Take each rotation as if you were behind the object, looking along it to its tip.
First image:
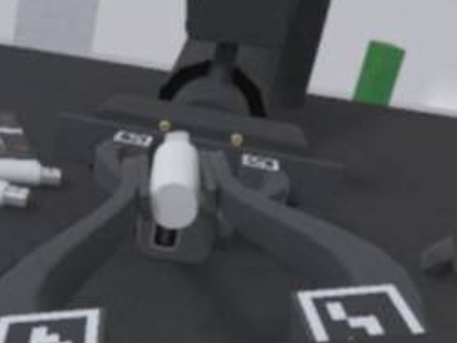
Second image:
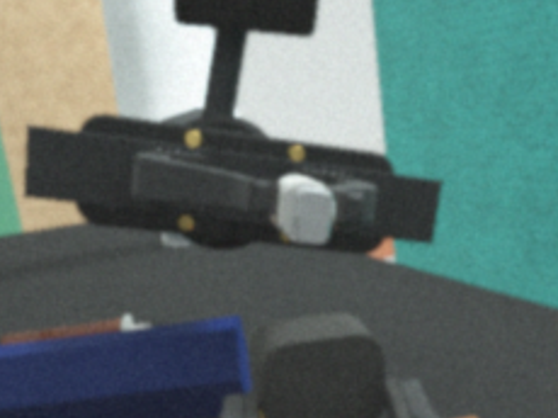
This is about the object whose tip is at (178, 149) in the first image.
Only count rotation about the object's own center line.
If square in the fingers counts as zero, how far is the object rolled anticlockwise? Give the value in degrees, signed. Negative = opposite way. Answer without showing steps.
0.2
